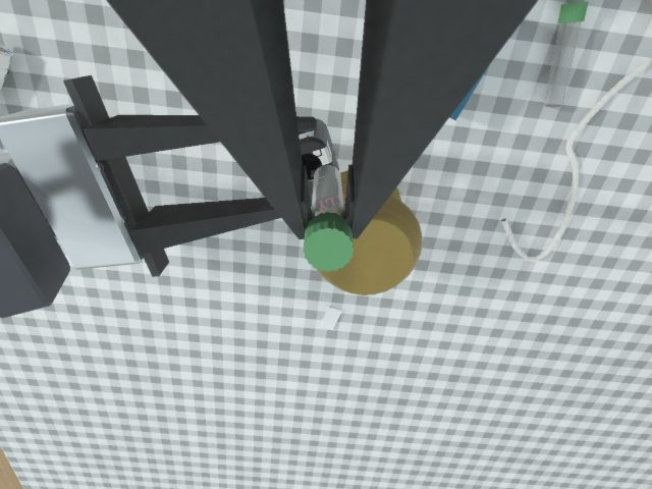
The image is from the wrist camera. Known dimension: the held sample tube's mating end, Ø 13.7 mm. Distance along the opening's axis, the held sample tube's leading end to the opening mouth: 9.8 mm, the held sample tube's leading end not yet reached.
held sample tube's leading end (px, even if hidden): [327, 177]
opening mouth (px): [308, 166]
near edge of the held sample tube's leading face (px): [328, 165]
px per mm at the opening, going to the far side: 1.8
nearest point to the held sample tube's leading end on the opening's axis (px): [307, 173]
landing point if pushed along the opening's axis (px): [327, 170]
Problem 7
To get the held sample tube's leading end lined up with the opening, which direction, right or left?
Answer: left
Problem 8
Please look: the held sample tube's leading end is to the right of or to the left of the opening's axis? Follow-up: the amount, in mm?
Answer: 9.9 mm right
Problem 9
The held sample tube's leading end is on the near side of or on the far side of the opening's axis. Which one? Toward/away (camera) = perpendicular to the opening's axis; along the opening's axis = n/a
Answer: far side
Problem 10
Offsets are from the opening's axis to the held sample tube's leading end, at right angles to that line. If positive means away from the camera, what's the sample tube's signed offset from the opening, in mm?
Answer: +1.6 mm
